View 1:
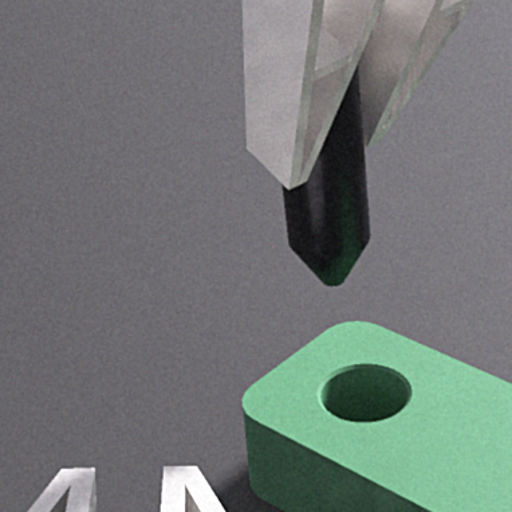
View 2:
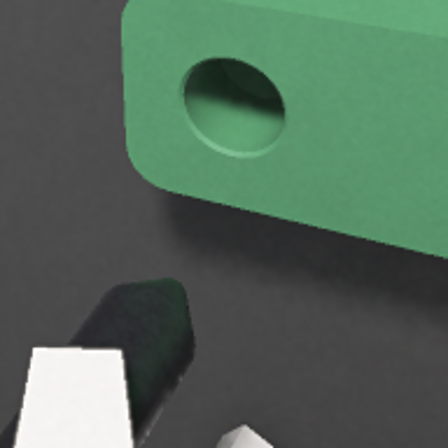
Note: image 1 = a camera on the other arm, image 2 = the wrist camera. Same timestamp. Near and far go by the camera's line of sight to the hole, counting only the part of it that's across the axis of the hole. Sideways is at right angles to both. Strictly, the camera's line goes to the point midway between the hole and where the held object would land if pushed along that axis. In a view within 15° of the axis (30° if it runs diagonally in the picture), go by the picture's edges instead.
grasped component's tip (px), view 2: (173, 289)
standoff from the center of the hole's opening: 26.8 mm

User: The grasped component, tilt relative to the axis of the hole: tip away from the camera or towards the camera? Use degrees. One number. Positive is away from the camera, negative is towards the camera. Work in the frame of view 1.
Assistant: -2

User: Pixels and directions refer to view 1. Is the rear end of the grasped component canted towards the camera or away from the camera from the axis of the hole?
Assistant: away

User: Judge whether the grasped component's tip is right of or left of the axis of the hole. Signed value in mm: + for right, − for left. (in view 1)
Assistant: -4.1

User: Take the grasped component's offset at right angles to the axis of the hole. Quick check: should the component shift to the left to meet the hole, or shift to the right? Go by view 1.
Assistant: It should shift to the right.
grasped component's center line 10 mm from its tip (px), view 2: (135, 346)
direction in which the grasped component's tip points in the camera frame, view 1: [0.09, 0.85, 0.52]
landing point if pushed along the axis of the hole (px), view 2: (244, 163)
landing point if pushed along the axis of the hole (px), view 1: (340, 423)
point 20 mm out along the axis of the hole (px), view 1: (361, 289)
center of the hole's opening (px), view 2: (232, 108)

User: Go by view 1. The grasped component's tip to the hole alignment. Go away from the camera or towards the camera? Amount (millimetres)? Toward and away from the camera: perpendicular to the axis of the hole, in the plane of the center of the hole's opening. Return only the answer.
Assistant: away, 7.5 mm

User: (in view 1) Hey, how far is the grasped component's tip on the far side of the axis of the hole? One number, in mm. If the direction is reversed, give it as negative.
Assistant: -7.5
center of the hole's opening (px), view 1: (364, 392)
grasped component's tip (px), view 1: (333, 280)
